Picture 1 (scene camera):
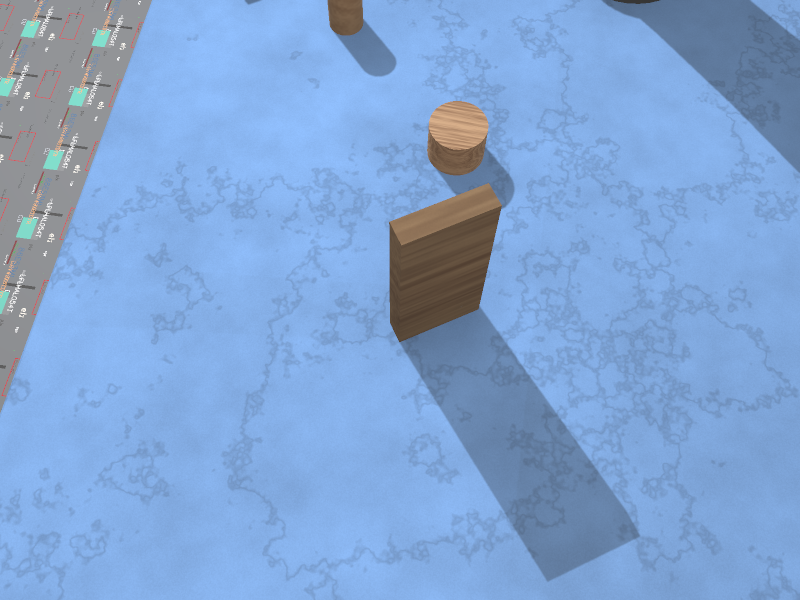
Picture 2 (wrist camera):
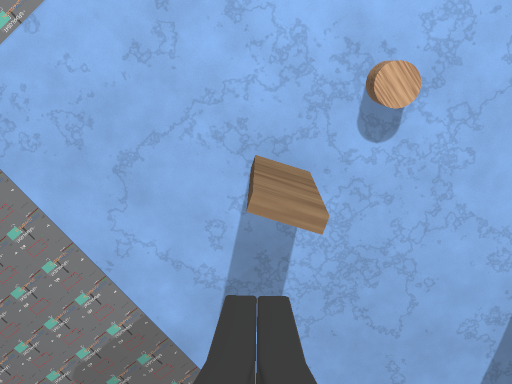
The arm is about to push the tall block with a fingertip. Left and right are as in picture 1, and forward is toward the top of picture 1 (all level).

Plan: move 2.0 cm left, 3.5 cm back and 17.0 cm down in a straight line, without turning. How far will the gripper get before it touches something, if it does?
All the way
